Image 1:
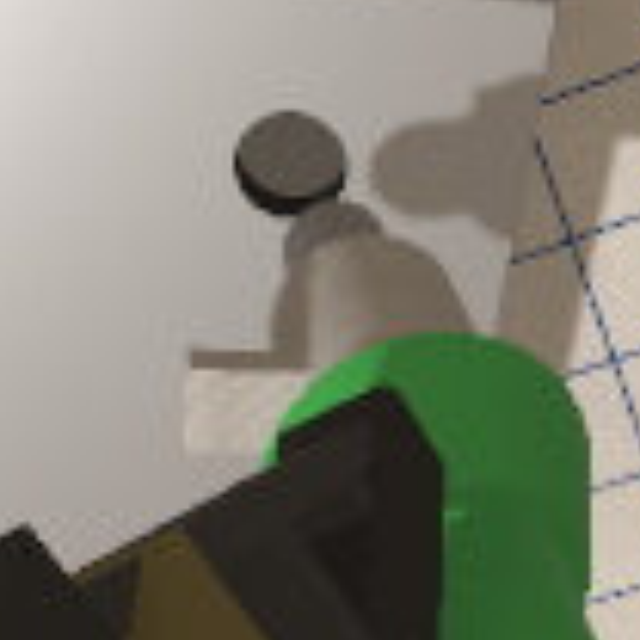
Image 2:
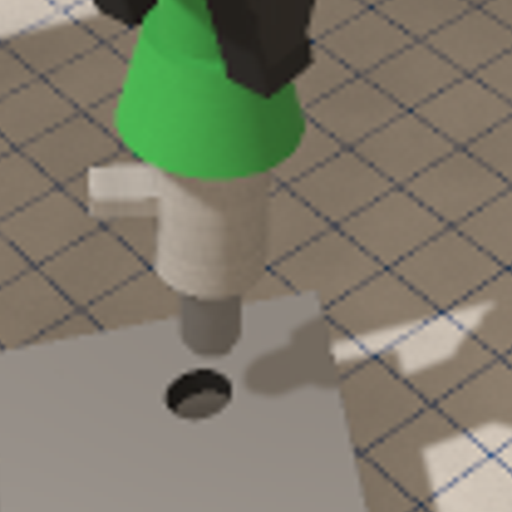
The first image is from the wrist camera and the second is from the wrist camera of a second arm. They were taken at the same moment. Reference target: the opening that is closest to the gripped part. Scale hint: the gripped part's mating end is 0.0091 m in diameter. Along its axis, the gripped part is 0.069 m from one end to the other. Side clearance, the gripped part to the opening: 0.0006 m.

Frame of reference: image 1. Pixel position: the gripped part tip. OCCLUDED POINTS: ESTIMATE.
(330, 237)
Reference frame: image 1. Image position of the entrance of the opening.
(291, 166)
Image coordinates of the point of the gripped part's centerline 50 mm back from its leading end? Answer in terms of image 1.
(460, 570)
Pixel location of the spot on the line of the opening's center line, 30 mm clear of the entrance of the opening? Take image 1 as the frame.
(279, 325)
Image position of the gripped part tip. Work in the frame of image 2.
(210, 342)
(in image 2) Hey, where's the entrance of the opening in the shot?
(198, 394)
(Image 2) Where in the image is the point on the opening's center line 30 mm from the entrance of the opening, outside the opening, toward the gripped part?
(157, 248)
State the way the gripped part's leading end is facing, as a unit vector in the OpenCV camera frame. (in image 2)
[-0.12, 0.62, 0.78]
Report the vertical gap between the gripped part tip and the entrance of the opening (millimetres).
11 mm
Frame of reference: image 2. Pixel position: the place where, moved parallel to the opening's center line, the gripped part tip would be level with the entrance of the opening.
(224, 394)
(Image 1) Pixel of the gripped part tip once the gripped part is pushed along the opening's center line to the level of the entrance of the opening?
(331, 182)
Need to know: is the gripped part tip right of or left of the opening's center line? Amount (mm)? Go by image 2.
right, 4 mm
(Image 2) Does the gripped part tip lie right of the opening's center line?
yes
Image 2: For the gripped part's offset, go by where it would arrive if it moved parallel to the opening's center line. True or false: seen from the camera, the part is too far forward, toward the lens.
True
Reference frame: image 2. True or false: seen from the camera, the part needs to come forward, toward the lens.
False
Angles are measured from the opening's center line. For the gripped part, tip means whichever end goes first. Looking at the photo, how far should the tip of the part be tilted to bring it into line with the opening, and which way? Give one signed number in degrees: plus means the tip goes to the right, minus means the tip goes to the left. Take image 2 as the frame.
11°
